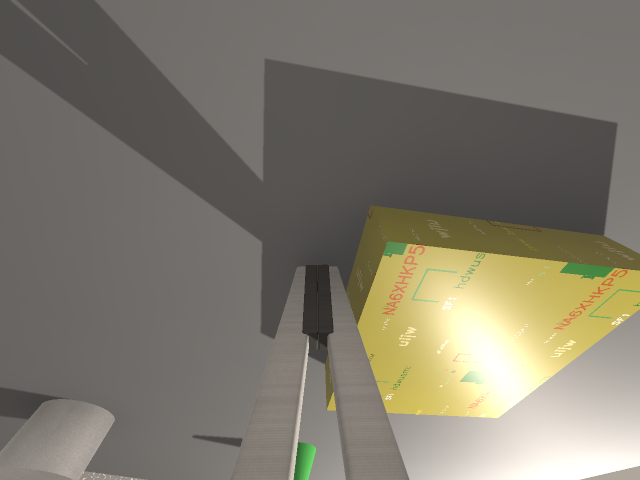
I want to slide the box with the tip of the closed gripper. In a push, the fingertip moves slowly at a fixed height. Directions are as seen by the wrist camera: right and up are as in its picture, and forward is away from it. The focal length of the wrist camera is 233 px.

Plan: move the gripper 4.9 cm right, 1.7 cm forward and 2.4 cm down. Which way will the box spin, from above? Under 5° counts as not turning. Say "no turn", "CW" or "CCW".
no turn
